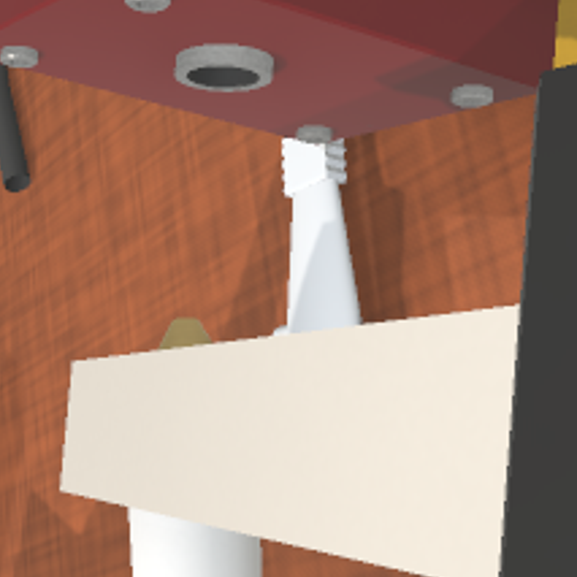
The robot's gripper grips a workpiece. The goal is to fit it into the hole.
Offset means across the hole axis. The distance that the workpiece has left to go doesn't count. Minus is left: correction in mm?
1.5 mm
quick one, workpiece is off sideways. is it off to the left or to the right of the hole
to the left
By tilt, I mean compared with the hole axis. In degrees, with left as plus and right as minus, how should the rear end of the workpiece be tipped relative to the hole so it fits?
+7°
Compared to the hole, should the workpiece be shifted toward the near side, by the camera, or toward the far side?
Toward the far side, 4.4 mm.
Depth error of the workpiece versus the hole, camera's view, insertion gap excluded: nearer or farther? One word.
nearer
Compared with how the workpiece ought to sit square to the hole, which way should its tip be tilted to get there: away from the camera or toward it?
Toward it
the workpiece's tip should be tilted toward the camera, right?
yes
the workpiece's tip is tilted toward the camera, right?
no
